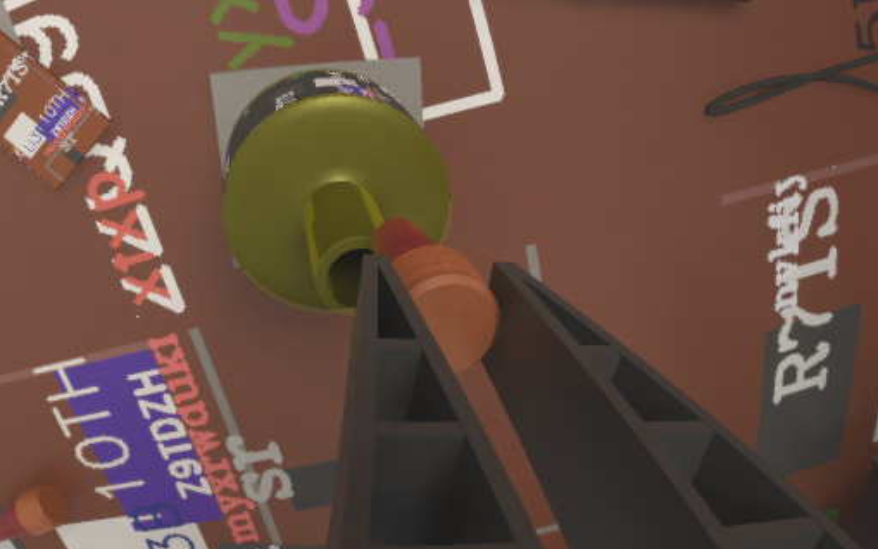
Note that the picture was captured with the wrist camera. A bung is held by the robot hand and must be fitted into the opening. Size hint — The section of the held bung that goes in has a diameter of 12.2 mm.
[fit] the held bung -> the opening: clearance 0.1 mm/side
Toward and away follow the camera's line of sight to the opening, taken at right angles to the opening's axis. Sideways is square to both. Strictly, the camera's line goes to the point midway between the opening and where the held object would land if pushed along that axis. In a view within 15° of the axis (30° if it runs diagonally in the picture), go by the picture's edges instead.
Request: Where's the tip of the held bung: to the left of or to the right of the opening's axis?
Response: Right
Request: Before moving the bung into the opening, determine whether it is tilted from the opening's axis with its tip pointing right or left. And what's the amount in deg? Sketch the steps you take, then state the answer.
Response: Tip at x=397, y=241
30 mm back along its center line: x=441, y=322
If it were straight, that would be at x=431, y=322
The difference has a component of 9.4 px right
At about 6.76 px/mm, that's 9.4 / 6.76 = 1.4 mm
Its rear end leans asin(1.4 / 30) = 3° that way, so its tip points left
=> Left, 3 deg
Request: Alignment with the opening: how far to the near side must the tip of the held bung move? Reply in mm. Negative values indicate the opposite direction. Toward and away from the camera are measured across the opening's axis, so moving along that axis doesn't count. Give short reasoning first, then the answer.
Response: Tip at x=397, y=241, opening at x=359, y=279
Gap along the axis ≈ 2.4 mm
Pushed straight in, it lands at x=394, y=236
Its miss has a component of 27.3 px to the near side
Scale that way ≈ 4.9 px/mm
Offset = 27.3 / 4.9 = 5.6 mm
=> -5.6
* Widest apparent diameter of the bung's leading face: 51 px
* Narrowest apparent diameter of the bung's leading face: 46 px
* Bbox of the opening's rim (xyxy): [326, 248, 391, 308]
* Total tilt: 3 deg
